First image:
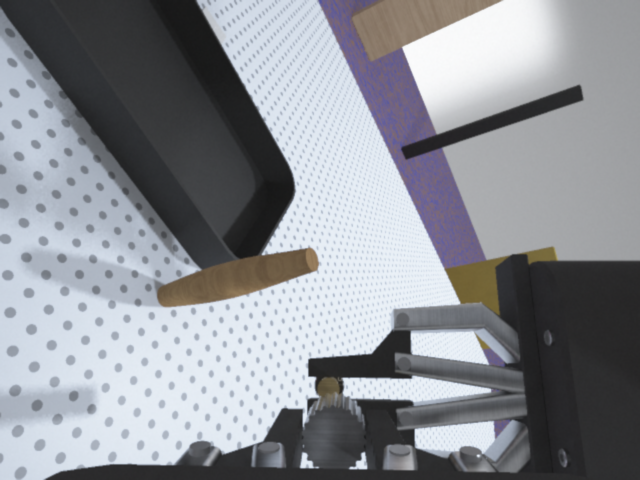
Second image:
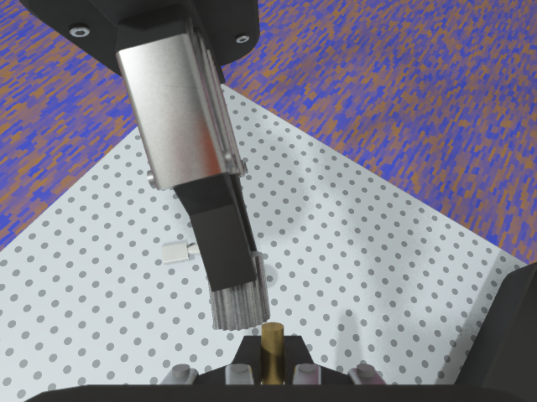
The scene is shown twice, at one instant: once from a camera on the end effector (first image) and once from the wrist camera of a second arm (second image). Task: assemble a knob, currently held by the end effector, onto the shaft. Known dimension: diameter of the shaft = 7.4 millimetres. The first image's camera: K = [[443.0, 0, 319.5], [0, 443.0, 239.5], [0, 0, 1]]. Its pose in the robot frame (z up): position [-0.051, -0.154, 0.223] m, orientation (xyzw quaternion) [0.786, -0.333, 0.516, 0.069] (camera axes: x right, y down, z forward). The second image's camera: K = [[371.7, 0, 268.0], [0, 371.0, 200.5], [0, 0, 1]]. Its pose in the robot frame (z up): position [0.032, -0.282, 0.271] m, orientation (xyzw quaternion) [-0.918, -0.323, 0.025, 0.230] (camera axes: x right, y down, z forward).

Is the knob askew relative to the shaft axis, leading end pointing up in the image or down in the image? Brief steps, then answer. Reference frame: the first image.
Leading end at [335, 421]
20 mm back along its center line: [333, 439]
If it were straight, that would be at [335, 429]
The difference has a component of 9.4 px down in the image
At about 3.9 px/mm, that's 9.4 / 3.9 = 2.4 mm
Its rear end leans asin(2.4 / 20) = 7° that way, so its leading end points up in the image
=> up
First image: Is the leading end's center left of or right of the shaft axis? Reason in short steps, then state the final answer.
Leading end at [335, 421], shaft at [328, 389]
Gap along the axis ≈ 3.0 mm
Pushed straight on, it lands at [335, 420]
Its miss has a component of 6.9 px right
Scale that way ≈ 3.02 px/mm
Offset = 6.9 / 3.02 = 2.3 mm
=> right
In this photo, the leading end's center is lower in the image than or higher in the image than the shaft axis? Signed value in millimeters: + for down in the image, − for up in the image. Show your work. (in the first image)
Leading end at [335, 421], shaft at [328, 389]
Gap along the axis ≈ 3.0 mm
Pushed straight on, it lands at [335, 420]
Its miss has a component of 31.2 px down in the image
Scale that way ≈ 3.22 px/mm
Offset = 31.2 / 3.22 = 9.7 mm
=> 9.7
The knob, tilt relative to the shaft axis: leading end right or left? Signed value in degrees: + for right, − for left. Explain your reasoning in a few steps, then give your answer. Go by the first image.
Leading end at [335, 421]
20 mm back along its center line: [333, 439]
If it were straight, that would be at [335, 429]
The difference has a component of 2.3 px left
At about 3.61 px/mm, that's 2.3 / 3.61 = 0.6 mm
Its rear end leans asin(0.6 / 20) = 2° that way, so its leading end points right
=> 2
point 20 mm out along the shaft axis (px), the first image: [327, 392]
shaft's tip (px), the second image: [272, 326]
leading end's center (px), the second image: [242, 319]
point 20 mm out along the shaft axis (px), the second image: [272, 265]
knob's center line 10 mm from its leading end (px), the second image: [238, 289]
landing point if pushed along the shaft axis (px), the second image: [242, 329]
